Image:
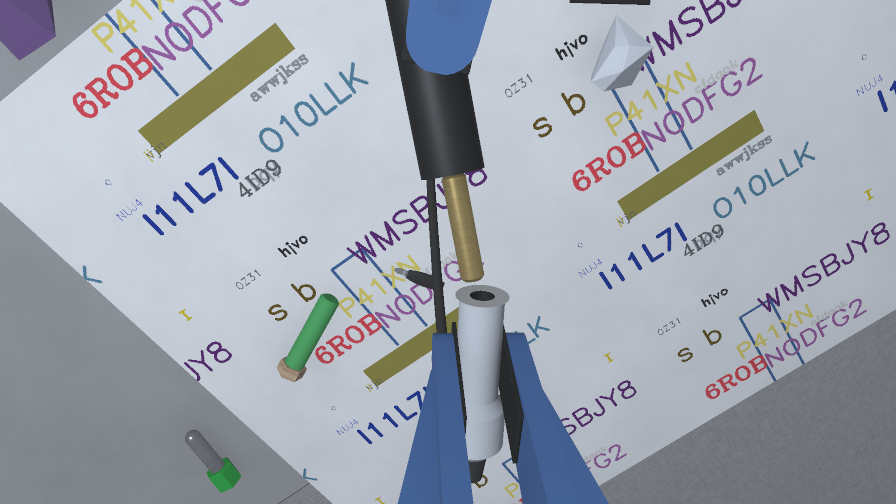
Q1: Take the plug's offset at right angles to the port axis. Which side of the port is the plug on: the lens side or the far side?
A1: the far side
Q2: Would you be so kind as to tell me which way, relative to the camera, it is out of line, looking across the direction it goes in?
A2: Away from the camera
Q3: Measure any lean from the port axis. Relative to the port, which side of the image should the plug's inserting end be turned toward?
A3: Left
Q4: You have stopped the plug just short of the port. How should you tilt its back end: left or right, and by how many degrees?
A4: Right, 13.6°
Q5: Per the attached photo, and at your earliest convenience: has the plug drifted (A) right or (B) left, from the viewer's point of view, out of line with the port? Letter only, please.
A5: B
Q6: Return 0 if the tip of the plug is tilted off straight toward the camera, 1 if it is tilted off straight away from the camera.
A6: 0
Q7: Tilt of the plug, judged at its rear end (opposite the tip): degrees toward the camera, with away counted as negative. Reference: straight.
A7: -9.1°
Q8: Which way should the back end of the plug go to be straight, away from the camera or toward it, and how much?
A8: Toward the camera, 9.1 degrees.
